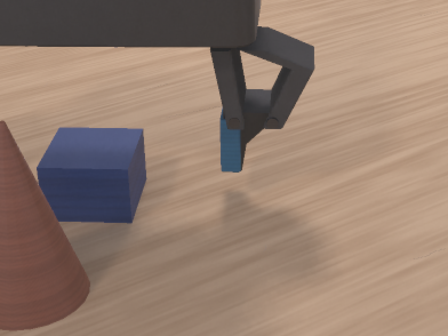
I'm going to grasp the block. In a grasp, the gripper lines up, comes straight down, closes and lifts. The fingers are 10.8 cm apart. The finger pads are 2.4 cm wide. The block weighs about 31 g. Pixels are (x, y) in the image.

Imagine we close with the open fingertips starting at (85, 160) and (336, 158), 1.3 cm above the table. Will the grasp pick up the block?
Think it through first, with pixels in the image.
Way in: a finger hits the block at (74, 149).
Answer: No
